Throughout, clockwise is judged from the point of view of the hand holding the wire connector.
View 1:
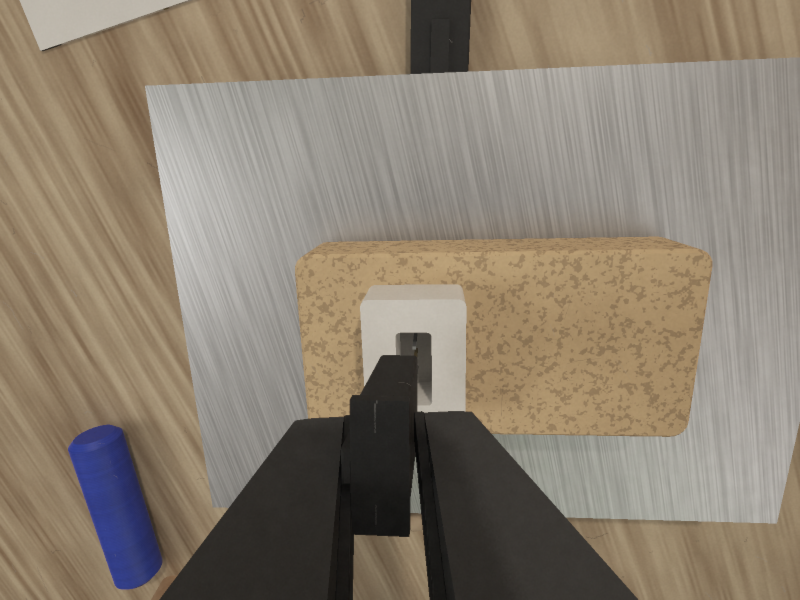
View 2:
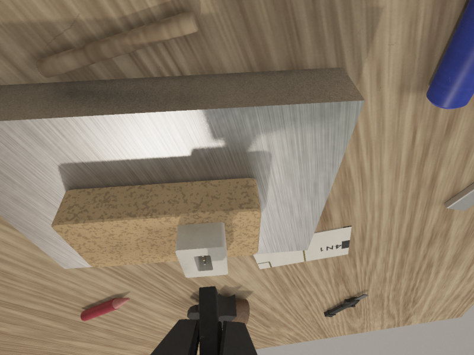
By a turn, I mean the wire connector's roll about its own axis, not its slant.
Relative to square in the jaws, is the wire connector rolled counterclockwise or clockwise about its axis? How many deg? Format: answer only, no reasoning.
clockwise, 2 deg
